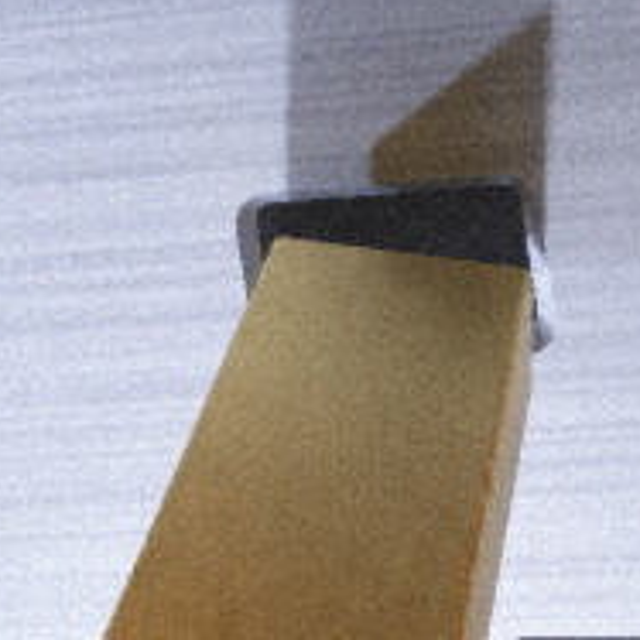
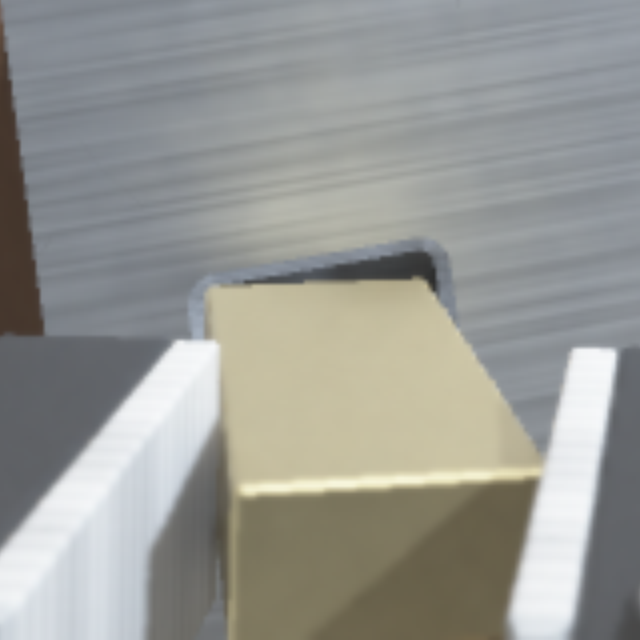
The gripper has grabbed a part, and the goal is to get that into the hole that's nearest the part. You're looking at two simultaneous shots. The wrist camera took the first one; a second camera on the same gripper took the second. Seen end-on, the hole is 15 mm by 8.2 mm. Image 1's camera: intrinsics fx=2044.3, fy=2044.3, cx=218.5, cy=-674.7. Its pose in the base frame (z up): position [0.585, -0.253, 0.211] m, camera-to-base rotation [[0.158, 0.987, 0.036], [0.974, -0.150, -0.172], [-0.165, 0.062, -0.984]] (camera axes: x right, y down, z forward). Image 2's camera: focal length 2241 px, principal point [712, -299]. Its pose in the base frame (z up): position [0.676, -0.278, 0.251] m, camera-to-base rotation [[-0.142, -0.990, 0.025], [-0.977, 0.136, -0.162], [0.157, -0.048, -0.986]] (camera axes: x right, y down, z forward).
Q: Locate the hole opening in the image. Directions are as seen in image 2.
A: [326, 333]

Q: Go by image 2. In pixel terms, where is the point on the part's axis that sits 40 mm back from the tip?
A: [377, 514]

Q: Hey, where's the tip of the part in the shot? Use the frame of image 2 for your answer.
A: [315, 338]

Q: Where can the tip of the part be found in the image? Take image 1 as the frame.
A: [401, 313]

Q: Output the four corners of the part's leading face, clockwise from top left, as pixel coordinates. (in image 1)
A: [274, 234], [532, 266], [532, 395], [275, 359]

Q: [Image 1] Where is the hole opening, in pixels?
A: [394, 273]

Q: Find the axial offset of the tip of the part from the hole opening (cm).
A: 0.33 cm

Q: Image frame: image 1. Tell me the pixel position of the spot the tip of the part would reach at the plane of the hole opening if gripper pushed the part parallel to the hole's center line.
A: [406, 281]

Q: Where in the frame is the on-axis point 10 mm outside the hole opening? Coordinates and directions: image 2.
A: [324, 370]

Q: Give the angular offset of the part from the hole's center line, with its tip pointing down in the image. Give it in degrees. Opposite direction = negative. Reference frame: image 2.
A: 1

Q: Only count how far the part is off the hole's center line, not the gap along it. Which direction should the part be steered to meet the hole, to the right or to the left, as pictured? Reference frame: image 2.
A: It should be steered to the right.

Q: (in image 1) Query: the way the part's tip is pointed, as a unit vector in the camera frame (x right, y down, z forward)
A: [0.25, -0.09, 0.96]

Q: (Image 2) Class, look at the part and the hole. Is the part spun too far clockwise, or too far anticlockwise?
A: clockwise

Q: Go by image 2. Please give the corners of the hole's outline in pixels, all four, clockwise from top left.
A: [201, 291], [432, 250], [450, 374], [219, 416]

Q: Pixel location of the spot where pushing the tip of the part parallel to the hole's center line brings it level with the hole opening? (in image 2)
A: [316, 327]

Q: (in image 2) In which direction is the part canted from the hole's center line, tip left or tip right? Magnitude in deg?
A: Left, 5°

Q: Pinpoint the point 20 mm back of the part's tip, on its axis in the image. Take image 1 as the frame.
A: [327, 561]

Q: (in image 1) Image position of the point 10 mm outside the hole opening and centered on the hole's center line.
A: [378, 375]
